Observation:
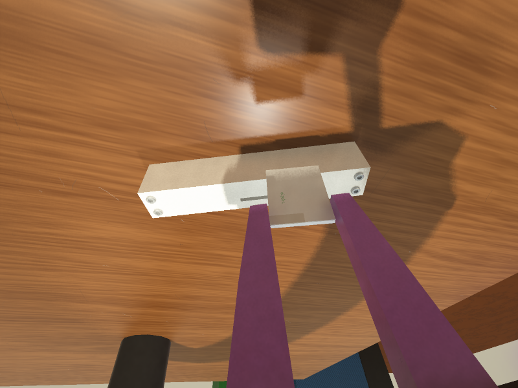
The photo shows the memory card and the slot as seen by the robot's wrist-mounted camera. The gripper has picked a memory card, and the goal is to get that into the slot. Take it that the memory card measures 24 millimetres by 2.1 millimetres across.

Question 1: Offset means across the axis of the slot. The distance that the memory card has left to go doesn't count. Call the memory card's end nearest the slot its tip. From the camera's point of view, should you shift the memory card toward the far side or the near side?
The far side
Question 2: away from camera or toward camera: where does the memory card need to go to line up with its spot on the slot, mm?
away from camera, 27.3 mm
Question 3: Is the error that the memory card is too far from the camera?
No
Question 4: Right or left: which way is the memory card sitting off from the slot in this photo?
right
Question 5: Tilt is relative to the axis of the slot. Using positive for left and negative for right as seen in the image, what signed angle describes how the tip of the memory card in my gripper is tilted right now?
-2°
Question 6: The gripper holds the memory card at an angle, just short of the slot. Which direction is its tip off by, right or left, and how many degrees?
Right, 2 degrees
